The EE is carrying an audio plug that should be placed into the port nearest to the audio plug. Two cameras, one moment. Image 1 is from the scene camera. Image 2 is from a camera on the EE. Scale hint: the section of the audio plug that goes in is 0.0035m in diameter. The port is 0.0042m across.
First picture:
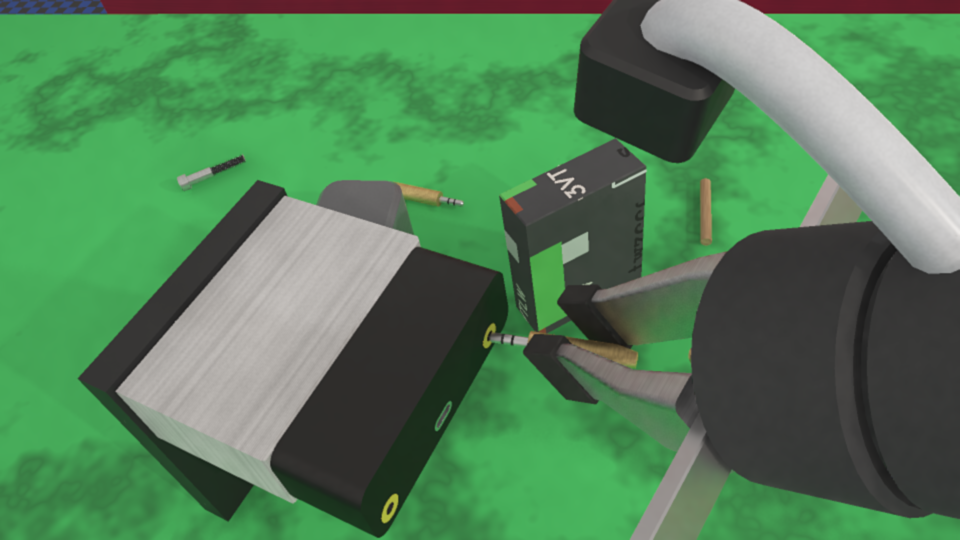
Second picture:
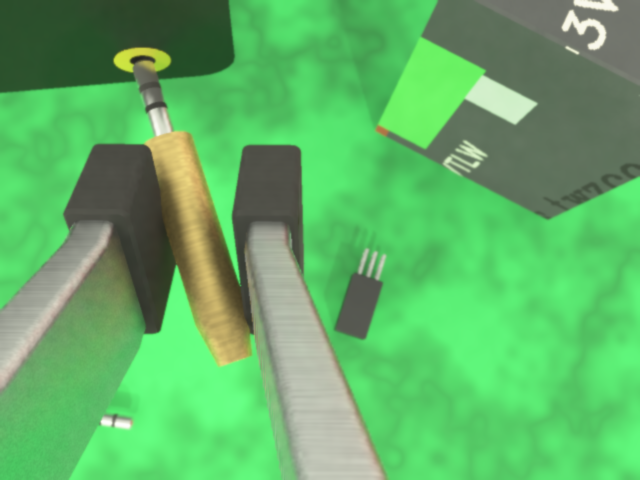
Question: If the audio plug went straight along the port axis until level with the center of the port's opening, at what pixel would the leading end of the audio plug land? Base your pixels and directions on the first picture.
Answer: (489, 336)
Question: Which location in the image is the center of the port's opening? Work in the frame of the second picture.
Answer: (142, 60)
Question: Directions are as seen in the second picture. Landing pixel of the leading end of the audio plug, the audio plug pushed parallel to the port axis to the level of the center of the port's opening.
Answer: (141, 61)
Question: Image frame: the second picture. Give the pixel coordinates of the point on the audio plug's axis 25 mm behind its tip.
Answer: (187, 206)
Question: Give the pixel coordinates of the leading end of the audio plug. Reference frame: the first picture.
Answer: (490, 336)
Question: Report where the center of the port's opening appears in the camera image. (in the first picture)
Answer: (489, 335)
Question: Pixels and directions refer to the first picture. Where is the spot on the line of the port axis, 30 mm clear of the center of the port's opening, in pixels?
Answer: (569, 363)
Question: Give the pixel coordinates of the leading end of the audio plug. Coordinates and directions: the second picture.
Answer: (142, 63)
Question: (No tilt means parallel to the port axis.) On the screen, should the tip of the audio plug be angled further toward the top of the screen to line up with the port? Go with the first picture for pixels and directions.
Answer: Yes
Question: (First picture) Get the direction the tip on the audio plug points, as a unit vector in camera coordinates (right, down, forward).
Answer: [-0.95, -0.13, 0.27]
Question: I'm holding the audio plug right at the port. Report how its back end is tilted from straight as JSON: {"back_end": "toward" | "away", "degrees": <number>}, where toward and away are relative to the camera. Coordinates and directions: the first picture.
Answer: {"back_end": "away", "degrees": 6}
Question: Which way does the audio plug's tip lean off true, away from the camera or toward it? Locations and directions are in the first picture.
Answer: Toward
